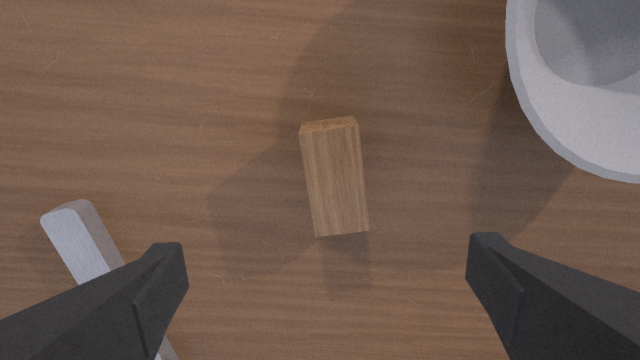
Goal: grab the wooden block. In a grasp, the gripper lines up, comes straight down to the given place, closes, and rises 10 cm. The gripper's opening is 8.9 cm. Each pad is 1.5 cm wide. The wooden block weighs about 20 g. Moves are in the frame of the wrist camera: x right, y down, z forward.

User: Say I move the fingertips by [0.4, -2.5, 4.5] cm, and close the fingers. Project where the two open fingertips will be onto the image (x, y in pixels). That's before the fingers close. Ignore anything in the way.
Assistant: [232, 184] and [432, 177]

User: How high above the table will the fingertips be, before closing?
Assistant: 2.6 cm

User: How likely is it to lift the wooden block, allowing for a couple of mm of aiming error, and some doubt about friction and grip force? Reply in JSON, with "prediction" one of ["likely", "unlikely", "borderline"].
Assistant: {"prediction": "borderline"}

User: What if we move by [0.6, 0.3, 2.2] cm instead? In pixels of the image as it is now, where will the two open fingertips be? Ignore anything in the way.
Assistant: [223, 258] and [458, 251]

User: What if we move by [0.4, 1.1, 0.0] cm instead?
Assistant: [199, 298] and [479, 290]
